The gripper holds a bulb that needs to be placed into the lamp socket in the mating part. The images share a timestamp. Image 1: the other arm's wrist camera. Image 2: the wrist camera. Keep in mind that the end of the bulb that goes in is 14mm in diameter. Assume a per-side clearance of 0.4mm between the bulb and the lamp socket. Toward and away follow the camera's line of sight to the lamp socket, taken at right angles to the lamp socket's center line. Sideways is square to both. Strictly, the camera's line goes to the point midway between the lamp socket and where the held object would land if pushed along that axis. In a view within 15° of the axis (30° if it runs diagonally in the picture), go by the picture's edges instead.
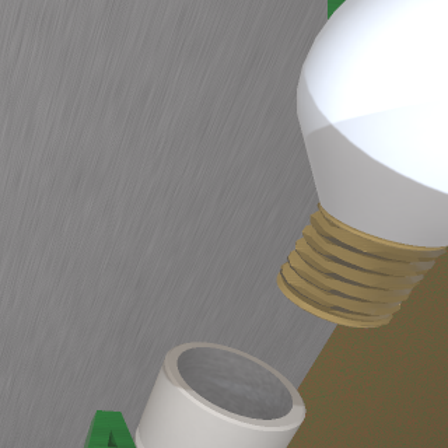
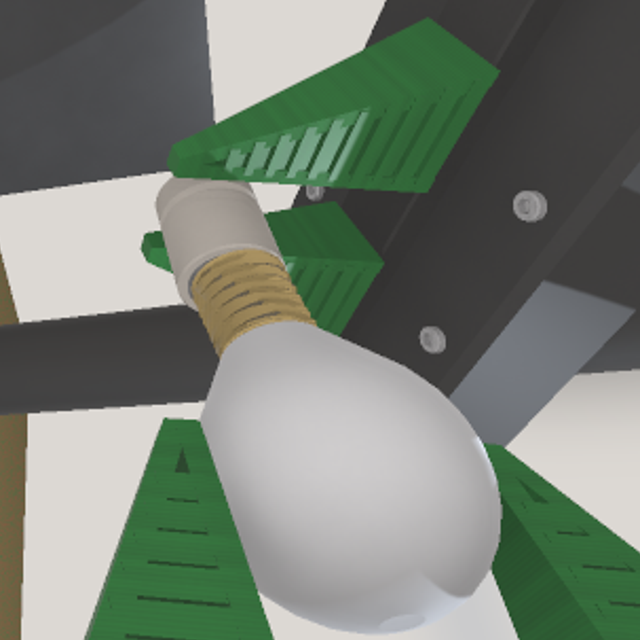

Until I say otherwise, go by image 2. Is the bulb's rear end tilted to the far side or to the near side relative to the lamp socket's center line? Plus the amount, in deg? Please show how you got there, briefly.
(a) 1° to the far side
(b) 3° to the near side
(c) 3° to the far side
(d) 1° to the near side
If it were straight, the bulb would be seen about 49° from end-on
It's seen about 52° from end-on
Its rear end leans 52 - 49 = 3° to the far side, so its leading end points to the near side
Answer: c
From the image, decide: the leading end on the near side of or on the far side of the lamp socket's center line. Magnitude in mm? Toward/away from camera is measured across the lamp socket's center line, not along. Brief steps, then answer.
Image 2: leading end at (235, 278), lamp socket at (231, 282)
Image 1: leading end at (328, 297), lamp socket at (232, 380)
Let g be the gap along the axis, d the offset away from image 2's camera, and s the offset to the right in image 2
s ≈ 0.8 mm
In image 2 it looks -0.4 mm out along the axis: 0.75 g + 0.66 d = -0.4
In image 1 it looks 17.0 mm out along the axis: 0.83 g - 0.52 d - 0.21 s = 17.0
Solving: g = 11.9 mm, d = -14.1 mm
Answer: near side, 14.1 mm
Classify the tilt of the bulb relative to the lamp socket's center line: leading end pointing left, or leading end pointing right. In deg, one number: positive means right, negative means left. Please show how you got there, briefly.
Leading end at (235, 278)
30 mm back along its center line: (324, 461)
If it were straight, that would be at (300, 460)
The difference has a component of 22.6 px right
At about 8.95 px/mm, that's 22.6 / 8.95 = 2.5 mm
Its rear end leans asin(2.5 / 30) = 5° that way, so its leading end points left
Answer: -5
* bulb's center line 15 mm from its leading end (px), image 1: (388, 209)
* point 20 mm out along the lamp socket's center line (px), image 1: (288, 265)
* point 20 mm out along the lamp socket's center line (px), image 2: (265, 378)
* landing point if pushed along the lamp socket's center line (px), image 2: (217, 226)
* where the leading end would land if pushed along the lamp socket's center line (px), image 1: (294, 358)
